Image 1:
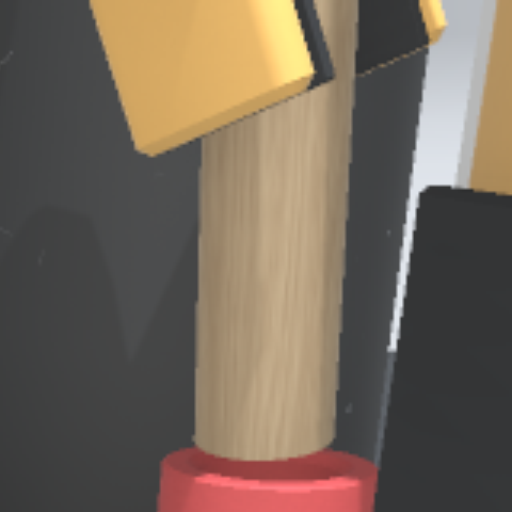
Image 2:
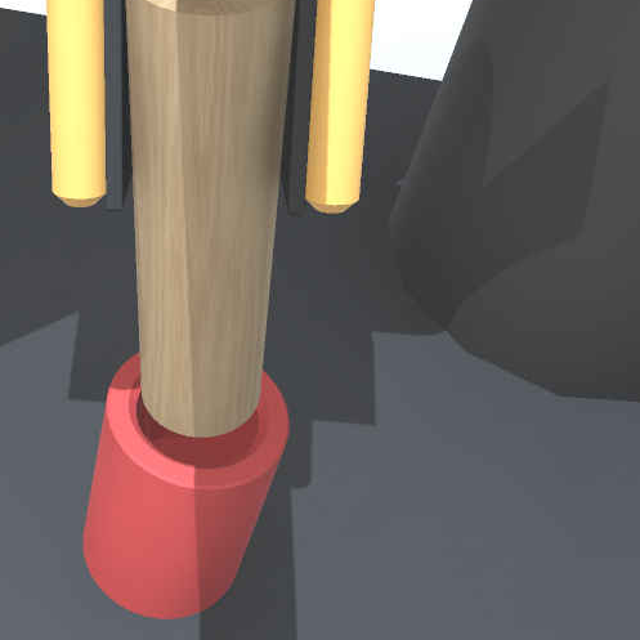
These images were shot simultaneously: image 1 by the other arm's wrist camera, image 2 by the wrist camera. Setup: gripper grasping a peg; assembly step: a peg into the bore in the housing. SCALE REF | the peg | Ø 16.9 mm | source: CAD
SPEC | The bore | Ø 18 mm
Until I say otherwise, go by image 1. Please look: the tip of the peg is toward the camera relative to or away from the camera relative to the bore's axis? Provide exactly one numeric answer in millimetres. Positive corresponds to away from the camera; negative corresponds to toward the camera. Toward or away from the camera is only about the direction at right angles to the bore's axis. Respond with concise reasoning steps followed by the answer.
Image 1: bottom at (263, 437), bore at (270, 464)
Image 2: bottom at (200, 388), bore at (199, 408)
Let g be the gap along the axis, d the offset away from image 1's camera, and s the offset to the right in image 1
s ≈ -1.2 mm
In image 1 it looks 3.2 mm out along the axis: 0.98 g + 0.2 d = 3.2
In image 2 it looks -0.6 mm across the axis (right is positive): 0.72 d + 0.7 s = -0.6
Solving: g = 3.2 mm, d = 0.3 mm
Answer: +0.3
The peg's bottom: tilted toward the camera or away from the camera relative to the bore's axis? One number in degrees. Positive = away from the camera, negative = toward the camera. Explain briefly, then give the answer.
If it were straight, the peg would be seen about 79° from end-on
It's seen about 71° from end-on
Its rear end leans 79 - 71 = 8° toward the camera, so its bottom points away from the camera
Answer: +8
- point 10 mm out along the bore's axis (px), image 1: (279, 383)
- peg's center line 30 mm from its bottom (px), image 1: (273, 193)
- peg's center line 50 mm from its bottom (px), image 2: (207, 101)
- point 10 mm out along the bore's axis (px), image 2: (211, 363)
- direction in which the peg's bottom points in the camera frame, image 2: [-0.01, 0.71, 0.70]
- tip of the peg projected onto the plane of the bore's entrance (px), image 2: (197, 402)
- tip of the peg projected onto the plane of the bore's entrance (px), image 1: (260, 463)
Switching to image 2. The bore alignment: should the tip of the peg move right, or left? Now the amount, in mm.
right, 0.6 mm
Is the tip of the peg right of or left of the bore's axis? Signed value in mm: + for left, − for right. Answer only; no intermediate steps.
+0.6
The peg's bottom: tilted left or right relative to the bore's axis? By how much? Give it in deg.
right, 8 degrees
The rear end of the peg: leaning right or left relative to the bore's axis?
left
